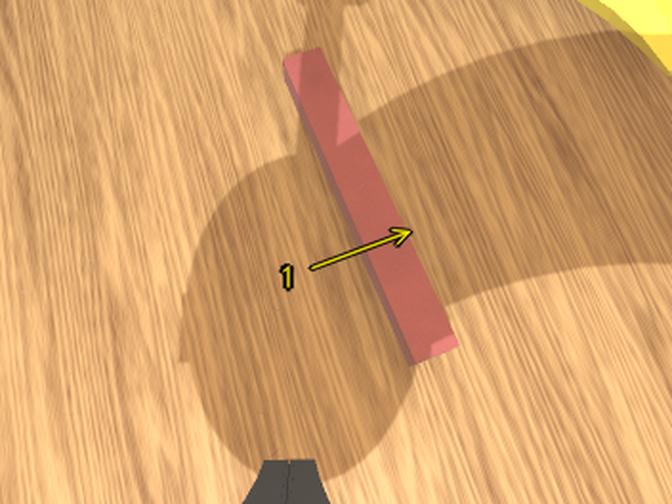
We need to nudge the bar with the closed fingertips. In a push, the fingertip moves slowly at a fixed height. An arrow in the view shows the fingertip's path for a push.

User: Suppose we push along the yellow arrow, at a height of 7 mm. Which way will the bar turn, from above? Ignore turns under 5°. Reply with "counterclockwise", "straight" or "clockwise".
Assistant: counterclockwise
